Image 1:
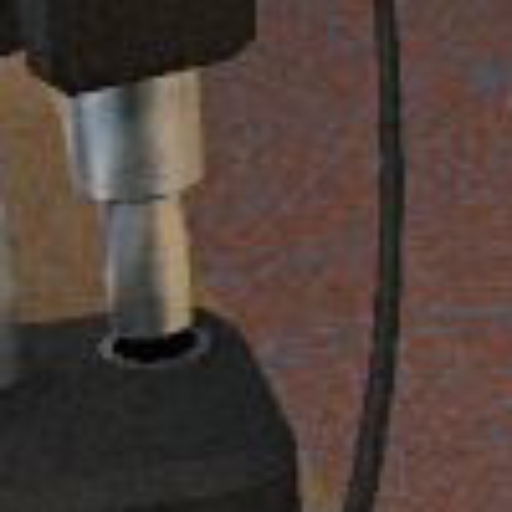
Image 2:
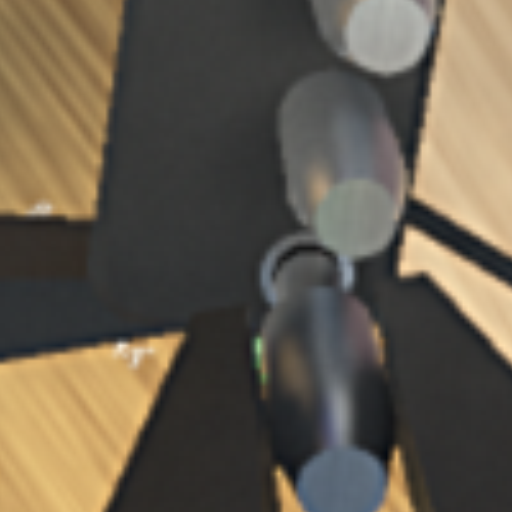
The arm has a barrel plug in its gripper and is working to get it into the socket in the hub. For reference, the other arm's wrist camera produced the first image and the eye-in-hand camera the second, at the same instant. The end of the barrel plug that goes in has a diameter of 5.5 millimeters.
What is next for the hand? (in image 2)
It's lined up and straight, so guide it straight in.
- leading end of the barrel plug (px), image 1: (153, 330)
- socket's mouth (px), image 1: (154, 344)
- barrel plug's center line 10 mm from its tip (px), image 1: (139, 190)
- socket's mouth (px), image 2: (307, 275)
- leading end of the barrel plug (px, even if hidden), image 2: (308, 280)
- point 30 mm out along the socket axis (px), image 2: (337, 465)
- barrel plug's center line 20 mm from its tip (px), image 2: (327, 398)
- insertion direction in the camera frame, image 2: [-0.10, -0.18, 0.98]
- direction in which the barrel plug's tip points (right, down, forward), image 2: [-0.10, -0.18, 0.98]
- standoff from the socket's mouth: 1.0 mm
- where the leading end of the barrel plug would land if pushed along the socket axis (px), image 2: (307, 275)
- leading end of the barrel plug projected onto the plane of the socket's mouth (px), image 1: (154, 344)
